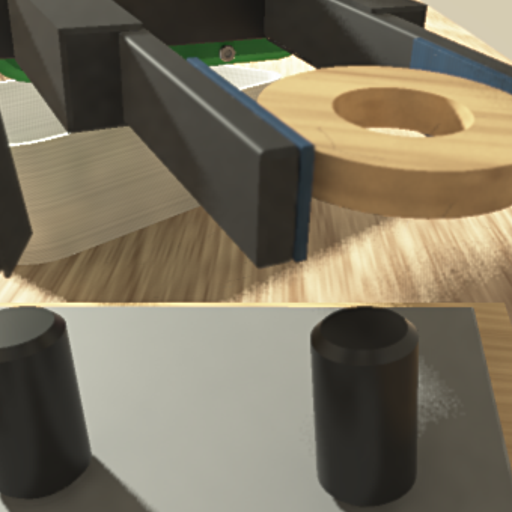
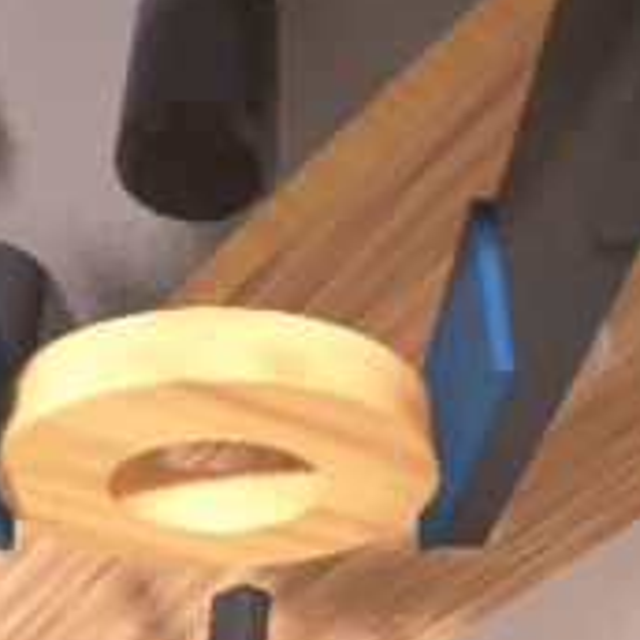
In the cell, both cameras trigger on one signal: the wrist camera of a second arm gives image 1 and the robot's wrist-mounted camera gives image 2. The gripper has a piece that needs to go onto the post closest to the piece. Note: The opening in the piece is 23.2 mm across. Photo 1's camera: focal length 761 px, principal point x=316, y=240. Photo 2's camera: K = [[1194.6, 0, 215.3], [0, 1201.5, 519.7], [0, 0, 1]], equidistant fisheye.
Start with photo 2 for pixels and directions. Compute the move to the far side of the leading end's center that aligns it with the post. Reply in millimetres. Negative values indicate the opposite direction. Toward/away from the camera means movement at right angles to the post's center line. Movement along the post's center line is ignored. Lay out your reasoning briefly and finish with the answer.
Photo 2: leading end at x=215, y=425, post at x=195, y=175
Photo 1: leading end at x=396, y=153, post at x=363, y=326
Let g be the gap along the axis, d the offset away from photo 2's camera, and s the offset to the right in photo 2
s ≈ 4.3 mm
In photo 2 it looks 26.8 mm out along the axis: 0.67 g + 0.74 d - 0.02 s = 26.8
In photo 1 it looks 28.9 mm out along the axis: 0.87 g - 0.43 d + 0.25 s = 28.9
Solving: g = 34.5 mm, d = 5.1 mm
Final answer: -5.1
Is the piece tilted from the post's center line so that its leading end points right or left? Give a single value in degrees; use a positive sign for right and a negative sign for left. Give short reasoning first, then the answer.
Leading end at x=215, y=425
10 mm back along its center line: x=215, y=509
If it were straight, that would be at x=211, y=502
The difference has a component of 4.6 px right
At about 9.47 px/mm, that's 4.6 / 9.47 = 0.5 mm
Its tail end leans asin(0.5 / 10) = 3° that way, so its leading end points left
Final answer: -3
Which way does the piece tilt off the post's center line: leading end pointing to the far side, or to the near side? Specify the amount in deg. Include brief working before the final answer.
If it were straight, the piece would be seen about 54° from end-on
It's seen about 63° from end-on
Its tail end leans 63 - 54 = 9° to the far side, so its leading end points to the near side
Final answer: near side, 9 degrees
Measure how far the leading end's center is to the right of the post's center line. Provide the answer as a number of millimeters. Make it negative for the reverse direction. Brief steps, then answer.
Leading end at x=215, y=425, post at x=195, y=175
Gap along the axis ≈ 34.6 mm
Pushed straight on, it lands at x=227, y=204
Its miss has a component of 33.9 px right
Scale that way ≈ 7.95 px/mm
Offset = 33.9 / 7.95 = 4.3 mm
Final answer: 4.3
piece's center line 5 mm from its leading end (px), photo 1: x=400, y=125
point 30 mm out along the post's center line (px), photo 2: x=180, y=362
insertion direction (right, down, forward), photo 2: [0.04, -0.85, 0.52]
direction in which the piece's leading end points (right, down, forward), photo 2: [0.00, -0.92, 0.39]
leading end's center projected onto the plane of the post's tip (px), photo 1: x=396, y=331
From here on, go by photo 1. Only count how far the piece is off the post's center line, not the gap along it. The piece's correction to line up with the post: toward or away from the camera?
Away
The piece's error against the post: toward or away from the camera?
Toward
